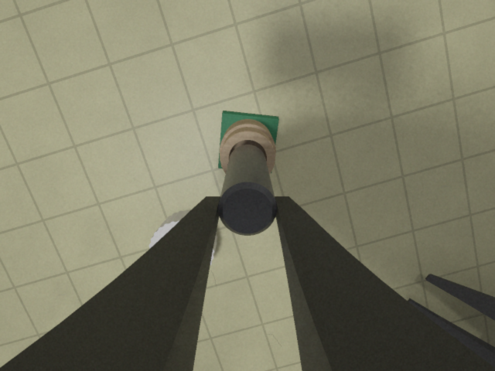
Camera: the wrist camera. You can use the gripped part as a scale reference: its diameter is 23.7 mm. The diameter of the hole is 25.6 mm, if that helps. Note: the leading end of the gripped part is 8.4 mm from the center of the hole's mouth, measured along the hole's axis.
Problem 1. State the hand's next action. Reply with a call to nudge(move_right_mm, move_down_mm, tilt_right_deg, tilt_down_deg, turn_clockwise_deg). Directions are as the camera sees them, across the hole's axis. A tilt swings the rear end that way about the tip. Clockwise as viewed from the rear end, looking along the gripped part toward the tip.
nudge(0.2, -0.1, 0, 0, 0)
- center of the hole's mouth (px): (247, 158)
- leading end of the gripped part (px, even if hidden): (247, 162)
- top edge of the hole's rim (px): (247, 139)
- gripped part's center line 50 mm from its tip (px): (247, 189)
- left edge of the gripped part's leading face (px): (232, 162)
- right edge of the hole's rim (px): (266, 158)
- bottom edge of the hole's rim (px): (247, 176)
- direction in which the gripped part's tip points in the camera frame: [0.00, -0.33, 0.94]
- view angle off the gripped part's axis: 15°
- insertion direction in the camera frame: [0.00, -0.34, 0.94]
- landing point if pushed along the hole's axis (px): (247, 158)
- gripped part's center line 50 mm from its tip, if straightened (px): (247, 189)
